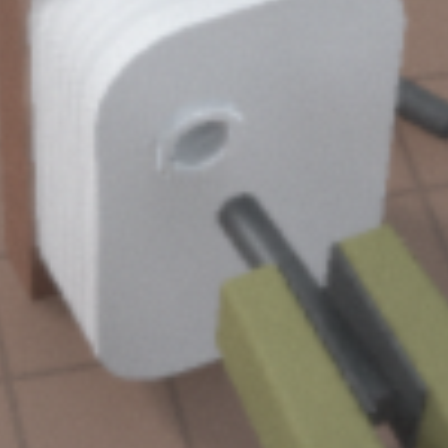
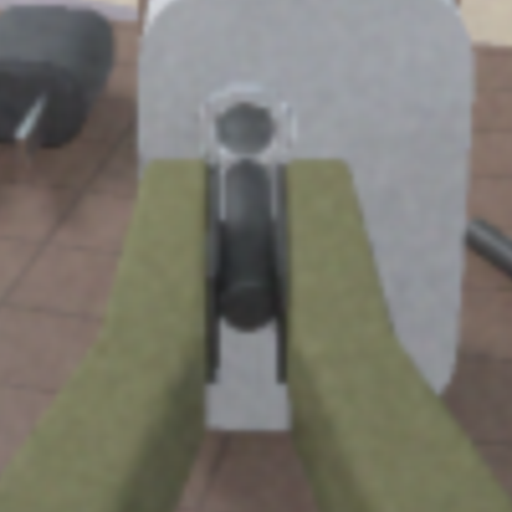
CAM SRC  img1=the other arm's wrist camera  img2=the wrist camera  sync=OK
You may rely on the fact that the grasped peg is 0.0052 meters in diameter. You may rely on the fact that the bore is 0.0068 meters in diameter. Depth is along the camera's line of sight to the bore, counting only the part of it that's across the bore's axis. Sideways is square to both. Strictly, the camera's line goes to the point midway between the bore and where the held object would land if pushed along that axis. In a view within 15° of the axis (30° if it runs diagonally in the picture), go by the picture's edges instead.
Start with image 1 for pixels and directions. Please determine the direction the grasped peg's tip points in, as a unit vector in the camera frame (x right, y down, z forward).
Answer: [-0.36, -0.59, 0.73]
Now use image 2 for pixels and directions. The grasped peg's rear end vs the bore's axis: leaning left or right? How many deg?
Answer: 0°
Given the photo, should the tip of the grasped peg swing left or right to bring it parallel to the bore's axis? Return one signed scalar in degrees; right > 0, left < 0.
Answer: 0
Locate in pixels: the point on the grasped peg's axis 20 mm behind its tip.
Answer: [247, 251]
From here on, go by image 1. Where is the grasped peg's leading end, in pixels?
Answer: [236, 209]
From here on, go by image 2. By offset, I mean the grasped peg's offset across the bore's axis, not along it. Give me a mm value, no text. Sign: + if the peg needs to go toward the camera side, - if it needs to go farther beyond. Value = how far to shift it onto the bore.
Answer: 2
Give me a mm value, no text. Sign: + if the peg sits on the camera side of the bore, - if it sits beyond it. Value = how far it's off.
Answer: -2
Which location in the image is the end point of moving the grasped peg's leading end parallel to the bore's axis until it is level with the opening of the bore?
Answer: [246, 147]
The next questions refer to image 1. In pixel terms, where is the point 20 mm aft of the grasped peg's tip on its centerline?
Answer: [321, 328]
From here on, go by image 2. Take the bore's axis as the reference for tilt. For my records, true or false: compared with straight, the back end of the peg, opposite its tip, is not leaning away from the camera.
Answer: True
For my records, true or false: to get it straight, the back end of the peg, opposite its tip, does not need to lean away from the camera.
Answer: False
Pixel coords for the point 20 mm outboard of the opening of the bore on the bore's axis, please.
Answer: [245, 212]
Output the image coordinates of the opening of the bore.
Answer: [245, 132]
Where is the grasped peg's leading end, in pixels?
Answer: [246, 179]
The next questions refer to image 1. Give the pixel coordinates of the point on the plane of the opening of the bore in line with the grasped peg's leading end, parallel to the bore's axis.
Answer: [202, 157]
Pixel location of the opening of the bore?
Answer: [202, 146]
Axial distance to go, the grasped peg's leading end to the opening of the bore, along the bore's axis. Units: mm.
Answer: 9 mm
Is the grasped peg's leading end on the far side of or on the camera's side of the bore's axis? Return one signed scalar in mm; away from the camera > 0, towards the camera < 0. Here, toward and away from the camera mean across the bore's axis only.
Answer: +2
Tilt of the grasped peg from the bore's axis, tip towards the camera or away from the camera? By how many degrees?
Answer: 5° away
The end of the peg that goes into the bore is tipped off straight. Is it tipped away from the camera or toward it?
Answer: away
